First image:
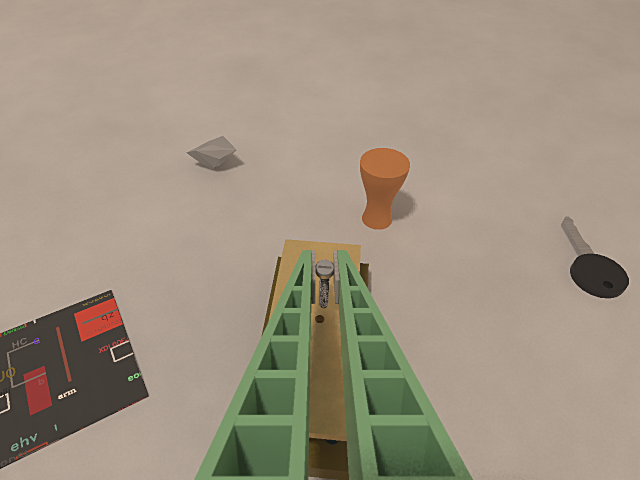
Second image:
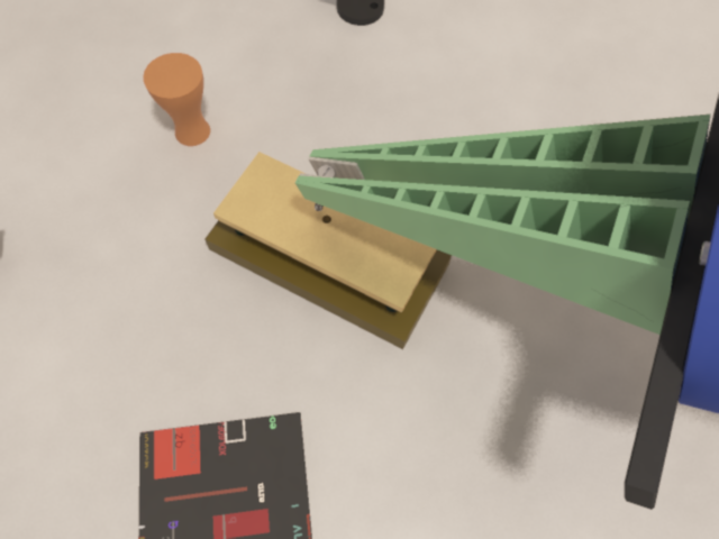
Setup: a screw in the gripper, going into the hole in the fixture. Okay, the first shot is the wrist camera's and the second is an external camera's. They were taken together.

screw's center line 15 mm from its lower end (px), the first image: (324, 283)
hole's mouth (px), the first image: (319, 319)
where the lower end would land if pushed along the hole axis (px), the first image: (323, 310)
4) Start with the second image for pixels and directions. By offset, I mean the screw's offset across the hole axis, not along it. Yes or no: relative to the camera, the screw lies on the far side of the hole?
Yes
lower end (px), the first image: (323, 304)
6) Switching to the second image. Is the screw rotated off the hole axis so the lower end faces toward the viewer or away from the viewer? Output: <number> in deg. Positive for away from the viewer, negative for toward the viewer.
4.7
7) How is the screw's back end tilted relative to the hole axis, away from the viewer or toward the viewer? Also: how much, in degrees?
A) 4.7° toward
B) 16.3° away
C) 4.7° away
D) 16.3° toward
A
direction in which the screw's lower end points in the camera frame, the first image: [0.00, 0.56, 0.83]
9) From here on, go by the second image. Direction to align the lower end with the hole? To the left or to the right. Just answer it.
right
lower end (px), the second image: (318, 207)
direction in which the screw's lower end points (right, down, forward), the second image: [-0.16, 0.36, 0.92]
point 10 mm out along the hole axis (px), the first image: (319, 301)
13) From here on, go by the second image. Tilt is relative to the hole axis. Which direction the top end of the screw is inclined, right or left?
It is inclined to the right.
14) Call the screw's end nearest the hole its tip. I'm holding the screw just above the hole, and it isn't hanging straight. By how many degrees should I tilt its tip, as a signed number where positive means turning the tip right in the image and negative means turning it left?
7.9°
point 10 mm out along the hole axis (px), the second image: (325, 204)
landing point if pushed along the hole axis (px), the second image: (318, 212)
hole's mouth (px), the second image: (326, 219)
